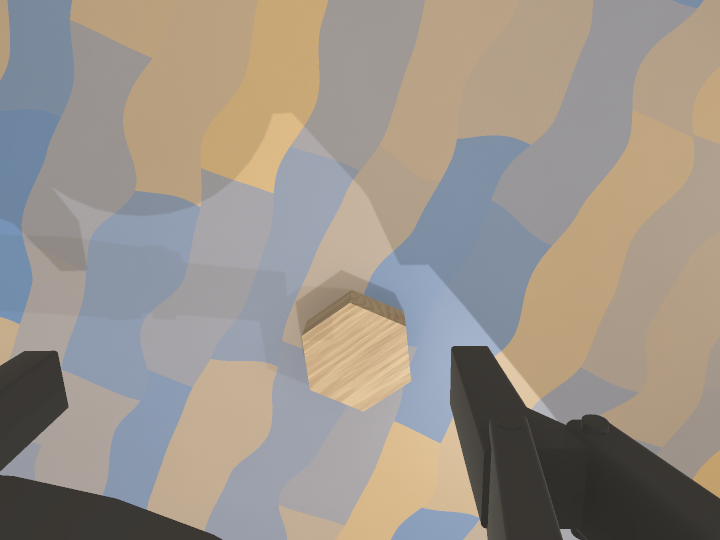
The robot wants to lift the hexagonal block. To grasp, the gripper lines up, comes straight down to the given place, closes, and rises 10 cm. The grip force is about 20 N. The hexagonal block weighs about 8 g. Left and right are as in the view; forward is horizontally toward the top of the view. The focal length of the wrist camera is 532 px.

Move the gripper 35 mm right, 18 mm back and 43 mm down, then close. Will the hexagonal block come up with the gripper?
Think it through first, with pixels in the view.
Open fingertips: (238, 370) and (532, 367)
Their height above the table: 4 mm
Way in: clear.
The fingers overlap it by 9 mm from their tips.
Width at the pads: 34 mm
Once gripped, the pads press on it head-on.
Weight: about 8 g
Center of mass: (357, 350), 8 mm horizontally from the middle of where it's gripped
The pads can hold that.
Answer: Yes
